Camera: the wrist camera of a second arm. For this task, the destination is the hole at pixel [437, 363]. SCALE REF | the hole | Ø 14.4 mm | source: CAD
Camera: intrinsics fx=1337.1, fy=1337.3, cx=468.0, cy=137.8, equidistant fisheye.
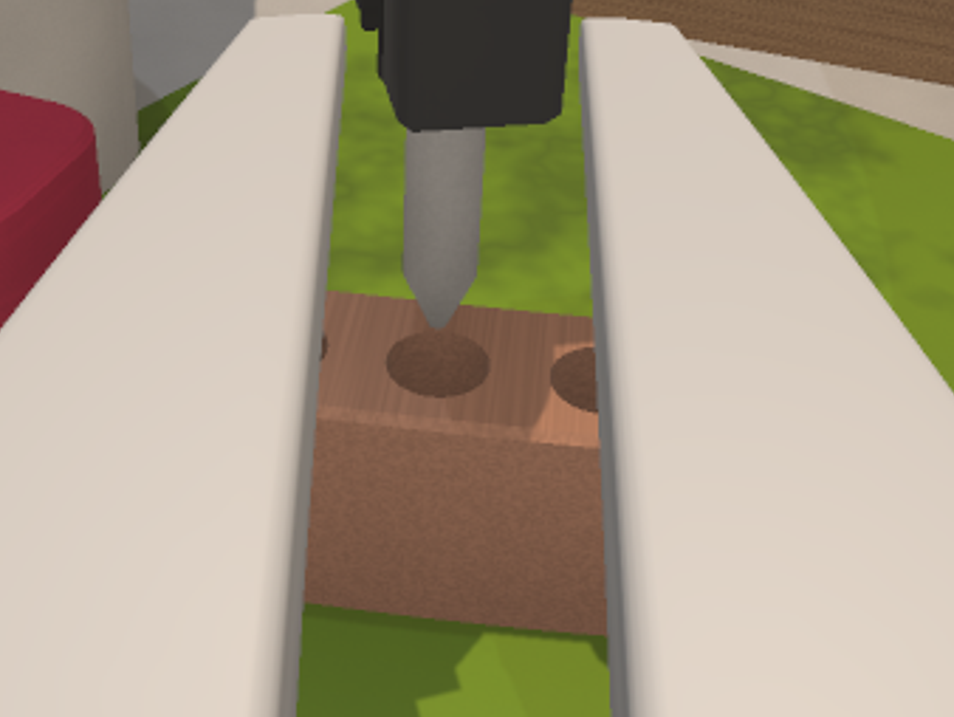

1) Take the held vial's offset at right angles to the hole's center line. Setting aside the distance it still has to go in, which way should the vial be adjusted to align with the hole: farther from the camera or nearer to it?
Nearer
